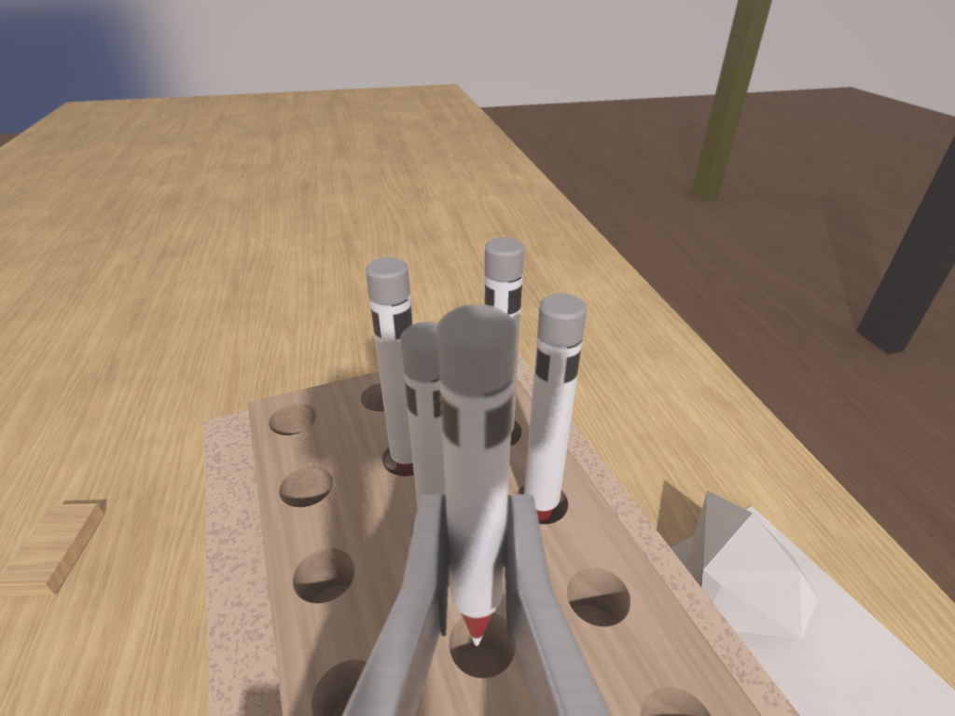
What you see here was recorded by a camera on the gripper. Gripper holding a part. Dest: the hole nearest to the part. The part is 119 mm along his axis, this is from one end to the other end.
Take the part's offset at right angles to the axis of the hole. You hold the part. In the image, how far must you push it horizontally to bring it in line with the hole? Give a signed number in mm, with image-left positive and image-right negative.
-1.9 mm
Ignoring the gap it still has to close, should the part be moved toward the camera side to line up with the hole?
No
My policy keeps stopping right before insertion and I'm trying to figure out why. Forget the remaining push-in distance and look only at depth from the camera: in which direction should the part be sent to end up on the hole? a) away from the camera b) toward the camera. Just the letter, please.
a
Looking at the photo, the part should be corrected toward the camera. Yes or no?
No
